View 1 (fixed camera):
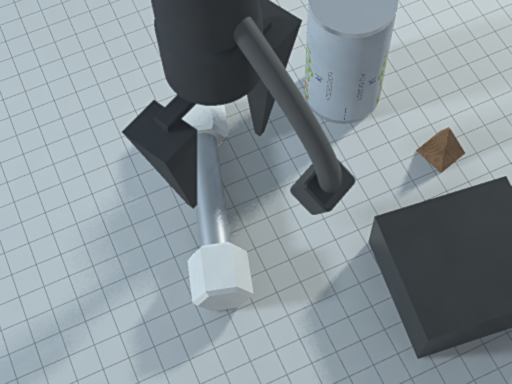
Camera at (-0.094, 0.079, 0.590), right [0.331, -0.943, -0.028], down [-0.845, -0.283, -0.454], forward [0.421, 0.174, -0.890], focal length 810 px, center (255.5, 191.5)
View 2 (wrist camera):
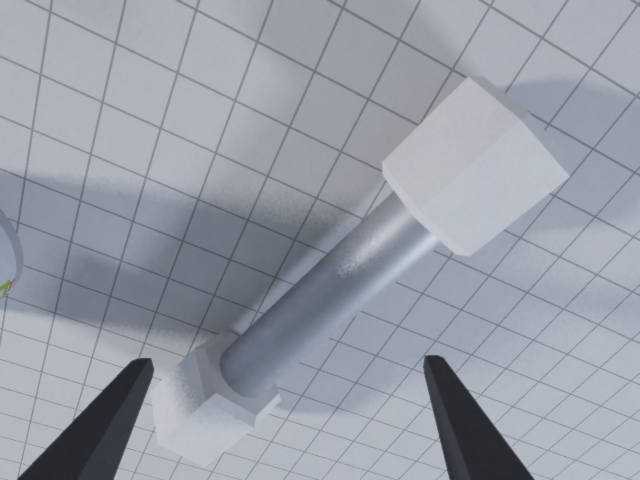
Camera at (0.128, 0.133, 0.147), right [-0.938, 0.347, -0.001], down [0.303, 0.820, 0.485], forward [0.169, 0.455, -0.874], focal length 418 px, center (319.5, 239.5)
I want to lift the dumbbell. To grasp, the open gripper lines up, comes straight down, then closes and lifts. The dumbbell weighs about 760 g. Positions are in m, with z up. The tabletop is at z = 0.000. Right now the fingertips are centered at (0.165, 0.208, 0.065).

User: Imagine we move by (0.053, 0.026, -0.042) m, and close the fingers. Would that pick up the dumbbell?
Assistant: No.

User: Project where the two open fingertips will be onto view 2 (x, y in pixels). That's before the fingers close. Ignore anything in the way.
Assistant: (109, 363) and (289, 361)

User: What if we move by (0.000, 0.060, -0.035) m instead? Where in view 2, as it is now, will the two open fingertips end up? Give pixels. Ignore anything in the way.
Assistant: (260, 401) and (439, 399)

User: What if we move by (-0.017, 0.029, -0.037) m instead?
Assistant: (269, 332) and (466, 330)

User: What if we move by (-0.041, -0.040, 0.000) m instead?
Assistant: (223, 185) and (572, 180)

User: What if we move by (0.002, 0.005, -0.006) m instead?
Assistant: (165, 362) and (418, 359)
